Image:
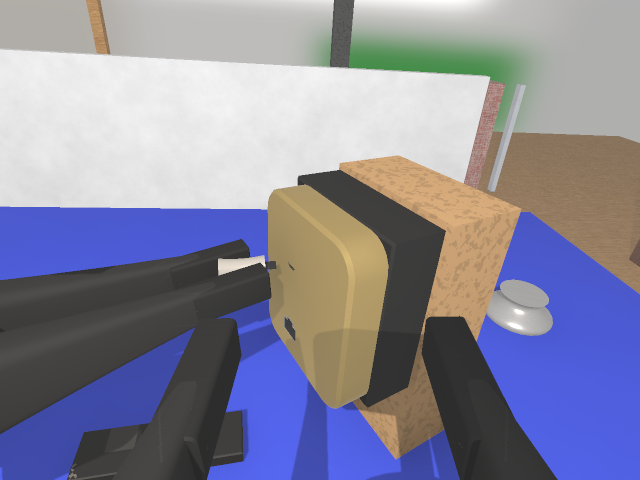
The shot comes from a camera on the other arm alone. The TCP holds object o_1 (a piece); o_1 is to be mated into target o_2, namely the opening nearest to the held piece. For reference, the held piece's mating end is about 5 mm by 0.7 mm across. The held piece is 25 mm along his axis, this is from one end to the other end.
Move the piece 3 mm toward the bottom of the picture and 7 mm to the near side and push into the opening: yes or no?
No. Tilt the piece's tail end 9.9° toward the bottom of the picture and 16.3° to the near side, pivoting on its tip. Roll it 14.5° counterclockwise, as seen from its tail end. Then make that move, and guide it straight in.
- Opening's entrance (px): [291, 267]
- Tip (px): [276, 265]
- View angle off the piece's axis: 86.1°
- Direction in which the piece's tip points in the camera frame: [0.98, -0.07, 0.20]
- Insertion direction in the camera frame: [0.86, -0.20, 0.47]
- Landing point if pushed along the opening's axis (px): [284, 263]
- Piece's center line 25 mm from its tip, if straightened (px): [222, 279]
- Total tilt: 19.0°
